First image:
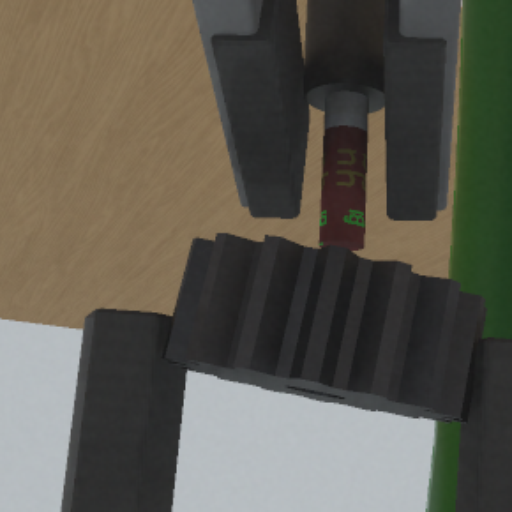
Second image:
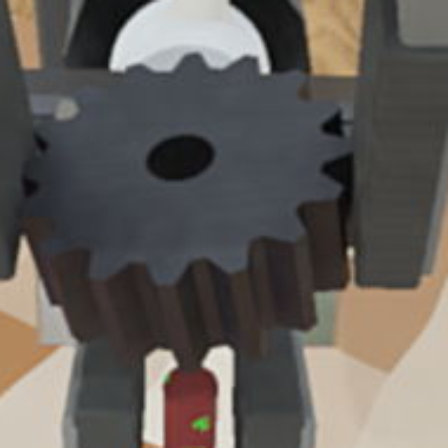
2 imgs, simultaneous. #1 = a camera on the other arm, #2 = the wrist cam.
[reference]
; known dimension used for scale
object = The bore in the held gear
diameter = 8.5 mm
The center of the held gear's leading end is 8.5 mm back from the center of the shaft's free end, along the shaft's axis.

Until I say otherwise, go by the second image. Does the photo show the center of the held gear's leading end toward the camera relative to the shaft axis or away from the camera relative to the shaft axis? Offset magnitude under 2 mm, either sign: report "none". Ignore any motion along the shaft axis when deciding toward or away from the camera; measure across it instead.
Away
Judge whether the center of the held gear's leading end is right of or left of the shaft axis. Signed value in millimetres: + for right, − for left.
0.9
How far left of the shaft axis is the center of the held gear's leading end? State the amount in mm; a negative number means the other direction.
-0.9
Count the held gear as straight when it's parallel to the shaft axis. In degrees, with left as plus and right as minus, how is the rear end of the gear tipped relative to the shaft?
+10°
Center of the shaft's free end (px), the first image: (341, 246)
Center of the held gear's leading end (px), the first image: (339, 279)
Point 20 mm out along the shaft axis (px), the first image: (337, 375)
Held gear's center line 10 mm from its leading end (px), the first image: (324, 351)
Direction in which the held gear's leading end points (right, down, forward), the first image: [0.19, -0.95, 0.25]
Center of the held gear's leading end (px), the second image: (200, 247)
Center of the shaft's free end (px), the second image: (190, 385)
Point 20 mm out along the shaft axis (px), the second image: (192, 276)
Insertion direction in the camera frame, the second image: [-0.05, 0.68, 0.73]
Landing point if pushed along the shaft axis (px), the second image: (199, 291)
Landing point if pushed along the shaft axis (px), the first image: (341, 219)
